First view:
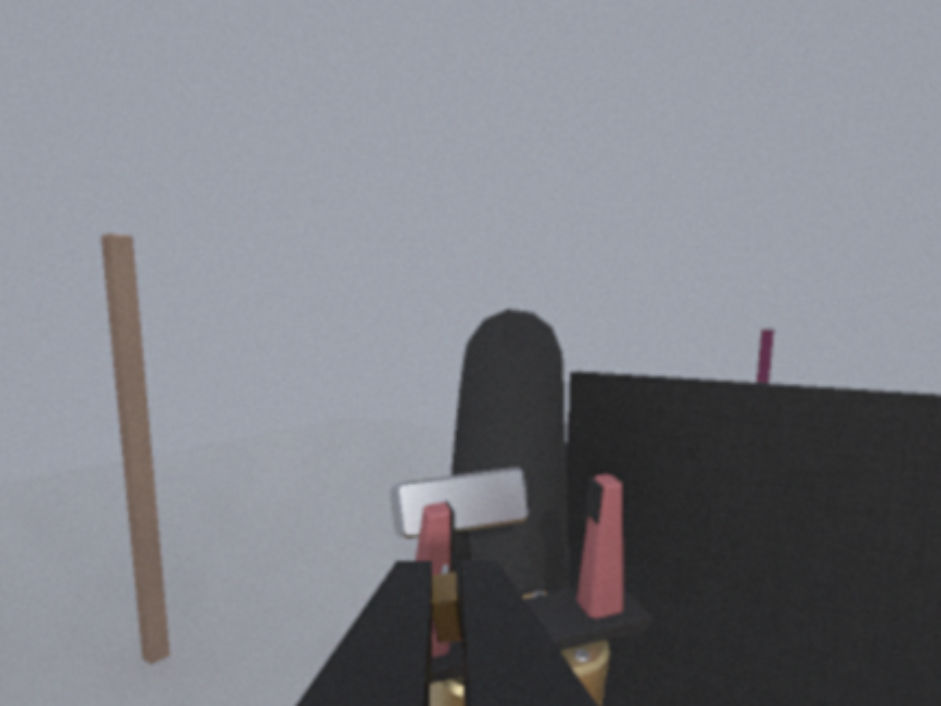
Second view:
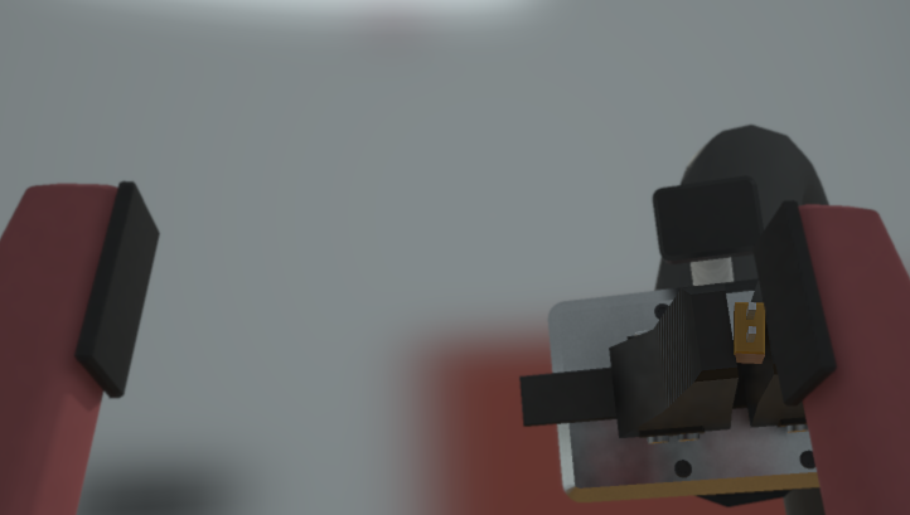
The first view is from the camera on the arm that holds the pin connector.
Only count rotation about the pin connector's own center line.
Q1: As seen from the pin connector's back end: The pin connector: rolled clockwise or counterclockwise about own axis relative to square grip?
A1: counterclockwise
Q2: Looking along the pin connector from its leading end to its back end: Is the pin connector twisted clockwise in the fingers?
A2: yes
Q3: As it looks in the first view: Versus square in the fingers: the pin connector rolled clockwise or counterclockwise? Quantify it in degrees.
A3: counterclockwise, 9 degrees
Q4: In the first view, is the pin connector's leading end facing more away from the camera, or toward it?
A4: away
